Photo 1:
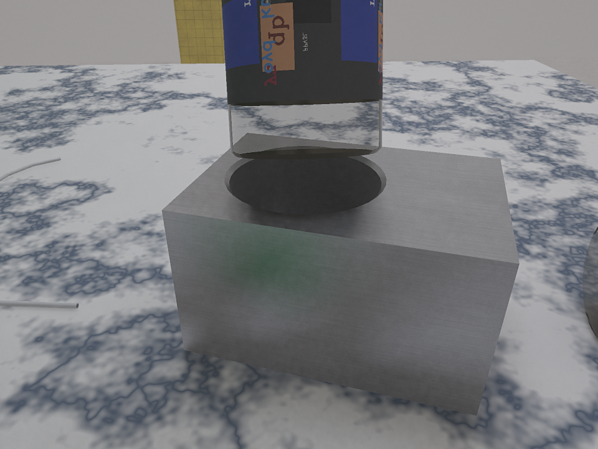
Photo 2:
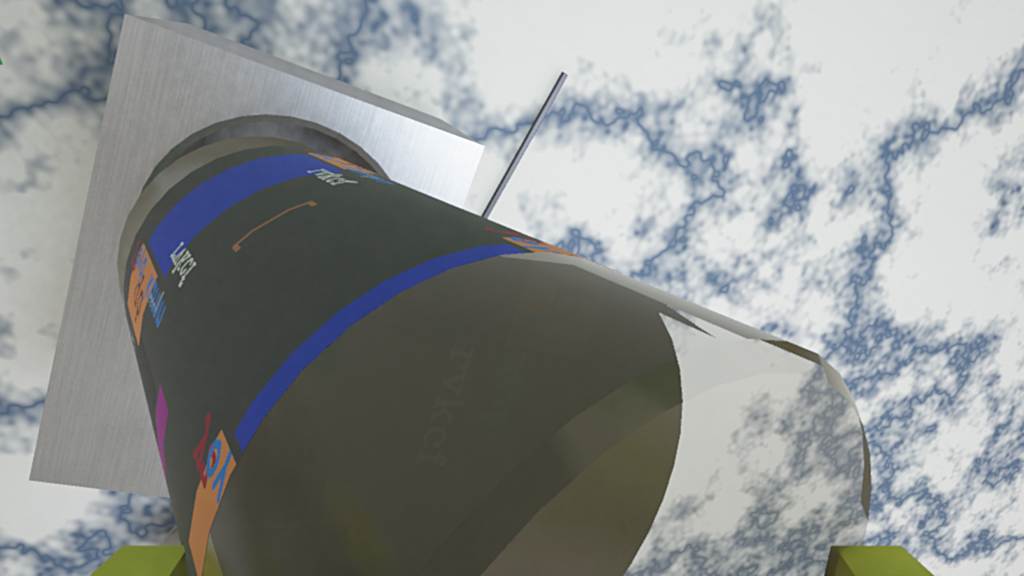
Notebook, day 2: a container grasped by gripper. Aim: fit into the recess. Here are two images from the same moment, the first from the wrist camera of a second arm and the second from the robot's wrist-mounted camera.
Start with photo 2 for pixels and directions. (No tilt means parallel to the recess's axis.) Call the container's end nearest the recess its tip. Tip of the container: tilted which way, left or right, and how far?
17° to the left
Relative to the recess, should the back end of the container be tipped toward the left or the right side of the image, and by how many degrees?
Toward the left side, 17 degrees
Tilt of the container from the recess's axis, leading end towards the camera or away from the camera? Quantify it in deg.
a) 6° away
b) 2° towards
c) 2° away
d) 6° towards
a
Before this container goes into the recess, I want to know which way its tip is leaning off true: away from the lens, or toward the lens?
Away from the lens
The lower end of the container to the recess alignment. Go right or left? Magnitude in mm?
3.2 mm right
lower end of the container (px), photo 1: [306, 153]
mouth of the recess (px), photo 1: [305, 175]
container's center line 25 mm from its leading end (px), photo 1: [304, 93]
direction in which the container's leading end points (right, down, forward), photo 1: [0.03, 0.98, 0.21]
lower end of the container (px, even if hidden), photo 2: [263, 262]
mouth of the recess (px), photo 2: [280, 248]
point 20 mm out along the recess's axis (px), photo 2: [275, 272]
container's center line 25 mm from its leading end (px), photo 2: [290, 292]
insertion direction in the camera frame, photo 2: [-0.27, -0.35, 0.90]
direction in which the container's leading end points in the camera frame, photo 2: [-0.55, -0.30, 0.78]
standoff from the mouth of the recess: 12.1 mm
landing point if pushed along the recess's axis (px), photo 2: [267, 249]
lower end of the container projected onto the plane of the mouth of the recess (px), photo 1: [305, 178]
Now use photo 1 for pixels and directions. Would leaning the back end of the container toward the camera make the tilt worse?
No
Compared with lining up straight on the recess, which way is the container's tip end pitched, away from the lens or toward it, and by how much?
Toward the lens, 18°
